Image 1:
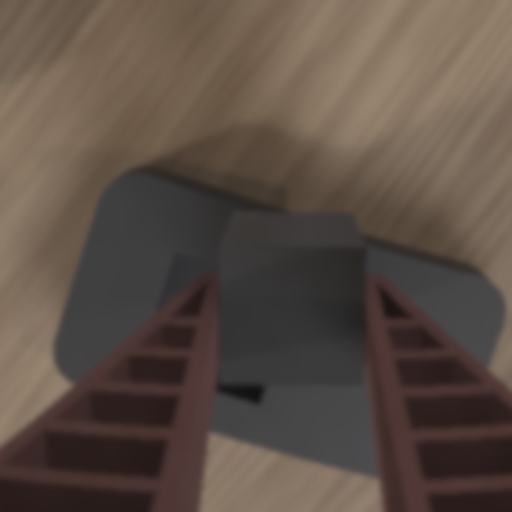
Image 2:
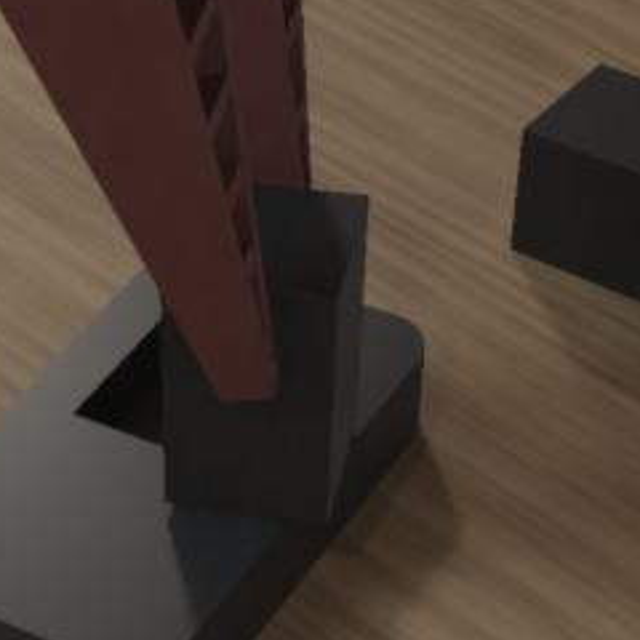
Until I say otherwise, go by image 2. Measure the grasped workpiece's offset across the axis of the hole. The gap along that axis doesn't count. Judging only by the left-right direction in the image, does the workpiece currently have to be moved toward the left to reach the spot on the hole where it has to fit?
Yes
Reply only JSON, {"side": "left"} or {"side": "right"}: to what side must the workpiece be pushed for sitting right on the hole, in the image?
{"side": "left"}
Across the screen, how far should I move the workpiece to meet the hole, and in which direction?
11.8 mm to the left
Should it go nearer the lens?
No
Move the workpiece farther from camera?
Yes
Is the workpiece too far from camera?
No
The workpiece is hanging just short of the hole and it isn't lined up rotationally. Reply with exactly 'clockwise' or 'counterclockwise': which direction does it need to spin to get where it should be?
clockwise
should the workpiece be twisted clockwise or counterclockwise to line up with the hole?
clockwise
